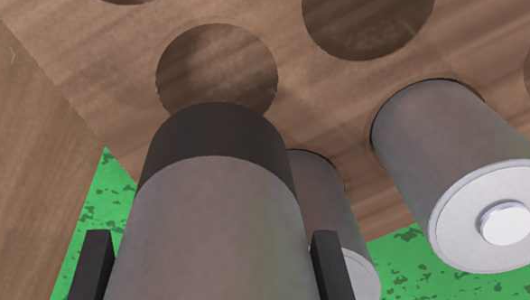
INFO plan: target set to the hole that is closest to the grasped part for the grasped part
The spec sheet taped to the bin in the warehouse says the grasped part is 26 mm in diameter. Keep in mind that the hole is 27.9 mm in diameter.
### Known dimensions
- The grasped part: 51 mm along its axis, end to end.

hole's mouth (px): [216, 83]
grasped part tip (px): [217, 163]
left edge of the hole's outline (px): [155, 84]
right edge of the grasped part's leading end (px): [287, 164]
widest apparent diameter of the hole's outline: 123 px
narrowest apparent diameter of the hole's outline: 112 px
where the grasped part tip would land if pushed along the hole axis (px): [216, 106]
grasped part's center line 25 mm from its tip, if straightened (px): [219, 269]
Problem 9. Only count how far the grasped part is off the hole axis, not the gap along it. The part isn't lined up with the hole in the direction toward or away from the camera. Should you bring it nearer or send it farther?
Nearer
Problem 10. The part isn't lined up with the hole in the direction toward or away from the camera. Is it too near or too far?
Too far
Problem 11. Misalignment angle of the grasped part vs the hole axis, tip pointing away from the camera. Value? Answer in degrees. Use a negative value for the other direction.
1
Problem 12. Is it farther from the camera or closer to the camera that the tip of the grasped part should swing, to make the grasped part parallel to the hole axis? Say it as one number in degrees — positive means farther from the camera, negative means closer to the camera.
-1
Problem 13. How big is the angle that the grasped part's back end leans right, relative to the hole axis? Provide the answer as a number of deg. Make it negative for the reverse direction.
-2
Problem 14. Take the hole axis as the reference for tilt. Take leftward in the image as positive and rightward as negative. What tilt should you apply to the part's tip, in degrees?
2°
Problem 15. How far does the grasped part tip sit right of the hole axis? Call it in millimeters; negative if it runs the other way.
-0.1
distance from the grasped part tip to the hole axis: 5.8 mm
